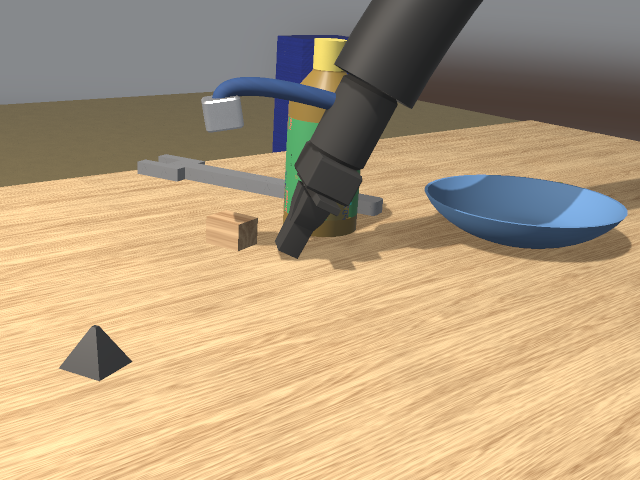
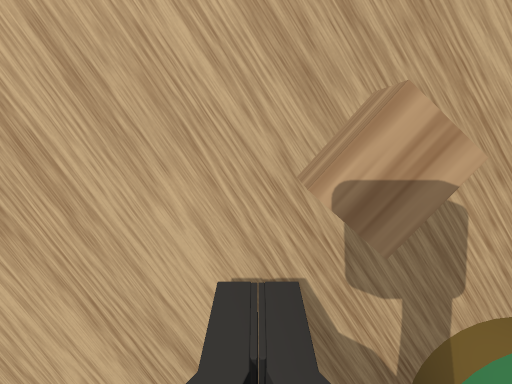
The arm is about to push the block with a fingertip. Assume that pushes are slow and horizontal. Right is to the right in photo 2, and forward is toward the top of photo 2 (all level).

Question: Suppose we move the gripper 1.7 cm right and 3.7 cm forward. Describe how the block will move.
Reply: It slides, and turns clockwise by about 20° (seen from above).

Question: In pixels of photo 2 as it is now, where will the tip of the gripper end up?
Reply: [317, 180]

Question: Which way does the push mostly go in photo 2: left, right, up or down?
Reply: up

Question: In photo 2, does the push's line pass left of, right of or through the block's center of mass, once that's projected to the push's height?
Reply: Left of it
